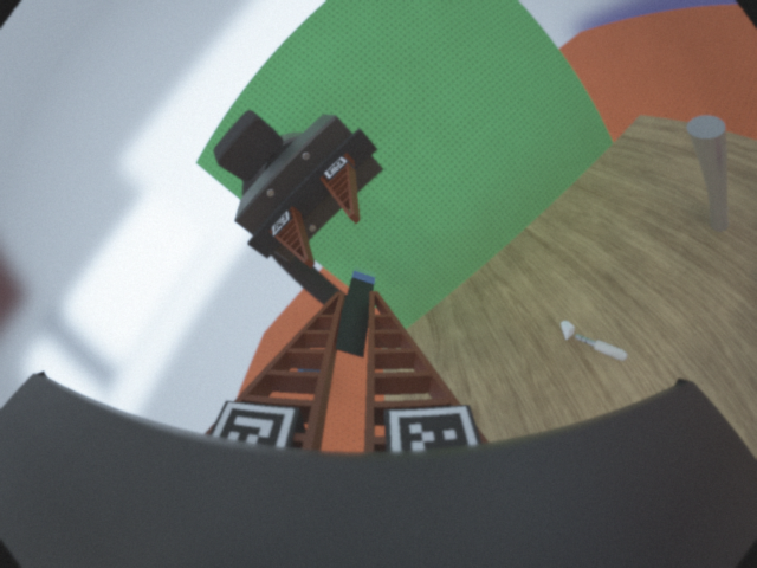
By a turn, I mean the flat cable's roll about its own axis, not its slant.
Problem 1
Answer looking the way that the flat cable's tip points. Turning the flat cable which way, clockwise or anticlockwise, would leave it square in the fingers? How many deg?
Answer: anticlockwise, 20 degrees
